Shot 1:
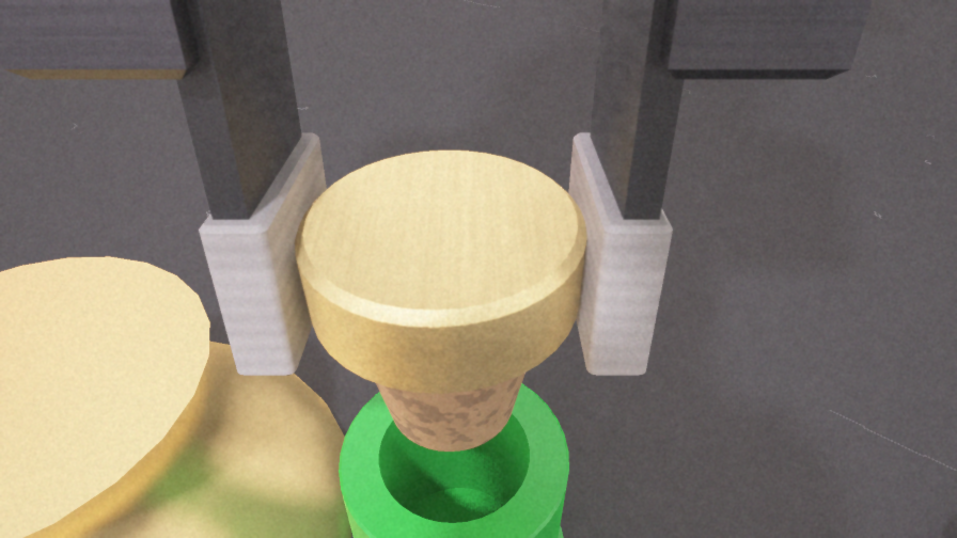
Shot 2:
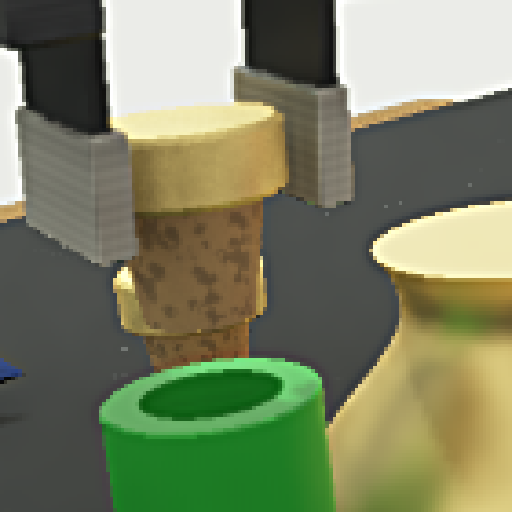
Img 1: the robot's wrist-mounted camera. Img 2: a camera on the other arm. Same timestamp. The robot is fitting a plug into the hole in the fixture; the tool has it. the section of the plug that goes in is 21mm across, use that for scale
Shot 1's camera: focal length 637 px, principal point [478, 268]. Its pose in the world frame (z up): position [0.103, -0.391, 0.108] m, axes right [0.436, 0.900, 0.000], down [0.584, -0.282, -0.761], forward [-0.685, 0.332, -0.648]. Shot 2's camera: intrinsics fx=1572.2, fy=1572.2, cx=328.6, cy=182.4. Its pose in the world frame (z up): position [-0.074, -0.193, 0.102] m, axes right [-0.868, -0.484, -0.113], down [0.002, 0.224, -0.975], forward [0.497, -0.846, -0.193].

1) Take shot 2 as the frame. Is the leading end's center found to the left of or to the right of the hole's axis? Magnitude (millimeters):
0 mm
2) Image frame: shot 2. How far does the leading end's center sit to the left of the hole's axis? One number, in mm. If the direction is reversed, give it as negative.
0
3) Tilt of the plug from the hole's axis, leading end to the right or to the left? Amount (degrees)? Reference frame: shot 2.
left, 1 degree
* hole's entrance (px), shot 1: [454, 451]
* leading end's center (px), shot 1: [452, 398]
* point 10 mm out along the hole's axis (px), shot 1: [452, 407]
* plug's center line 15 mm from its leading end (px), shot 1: [447, 315]
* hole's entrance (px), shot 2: [211, 393]
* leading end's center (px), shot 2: [200, 315]
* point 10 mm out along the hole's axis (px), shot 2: [202, 328]
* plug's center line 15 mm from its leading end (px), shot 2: [189, 214]
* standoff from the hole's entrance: 12 mm
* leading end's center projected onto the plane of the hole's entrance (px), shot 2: [211, 393]
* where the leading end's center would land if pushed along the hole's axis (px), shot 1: [454, 451]
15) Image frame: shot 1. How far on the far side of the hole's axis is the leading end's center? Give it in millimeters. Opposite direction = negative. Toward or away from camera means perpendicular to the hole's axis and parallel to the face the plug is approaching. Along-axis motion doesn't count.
0
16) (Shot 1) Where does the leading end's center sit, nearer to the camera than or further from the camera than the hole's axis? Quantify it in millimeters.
0 mm
